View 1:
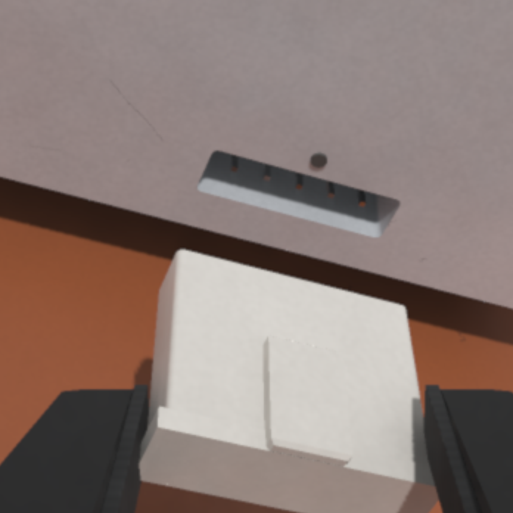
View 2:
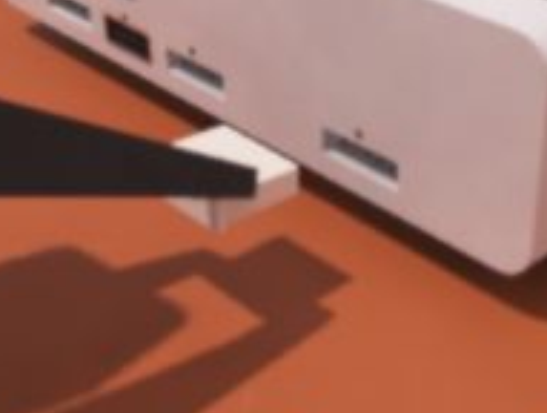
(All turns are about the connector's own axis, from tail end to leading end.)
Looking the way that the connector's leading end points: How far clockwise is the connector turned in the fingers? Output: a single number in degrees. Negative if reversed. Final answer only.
+21
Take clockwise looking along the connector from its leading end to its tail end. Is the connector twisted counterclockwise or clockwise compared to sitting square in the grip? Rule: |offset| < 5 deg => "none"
Counterclockwise
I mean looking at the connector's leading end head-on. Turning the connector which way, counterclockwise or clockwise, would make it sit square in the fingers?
Clockwise
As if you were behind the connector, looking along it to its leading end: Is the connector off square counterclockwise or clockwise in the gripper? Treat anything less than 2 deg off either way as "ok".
Clockwise
